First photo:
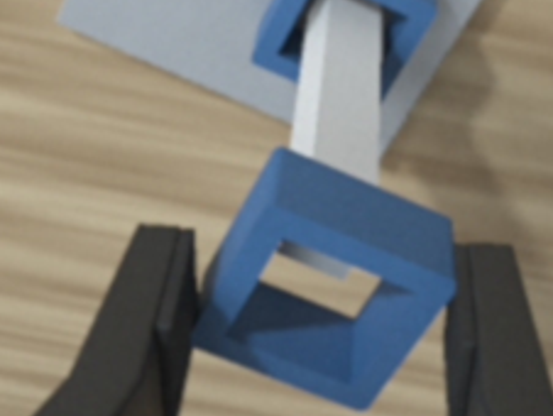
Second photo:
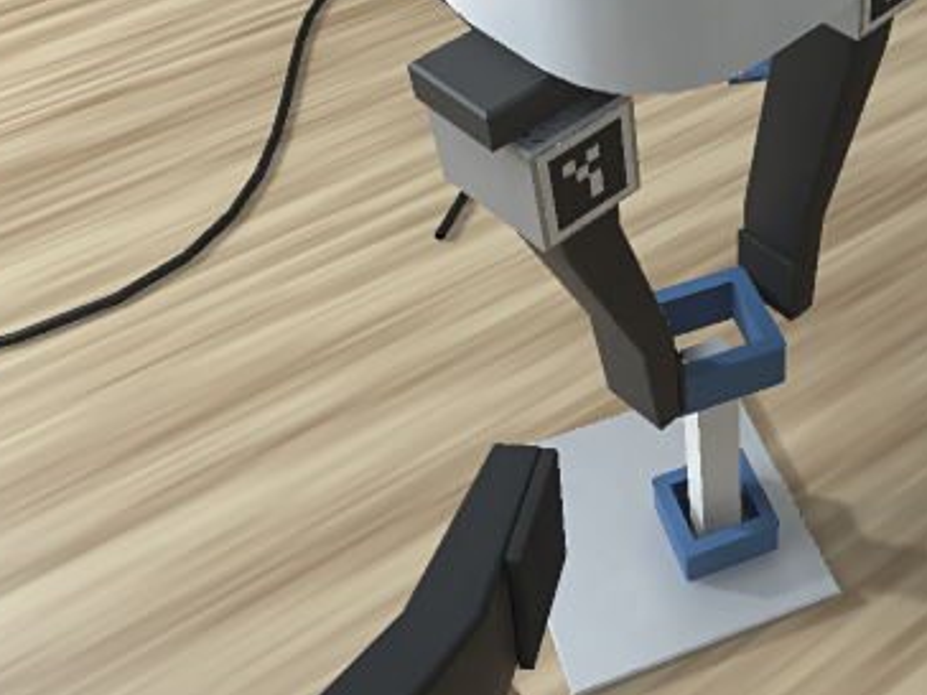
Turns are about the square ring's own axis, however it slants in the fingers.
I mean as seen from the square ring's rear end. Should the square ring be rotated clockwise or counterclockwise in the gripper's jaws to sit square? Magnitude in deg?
24° counterclockwise
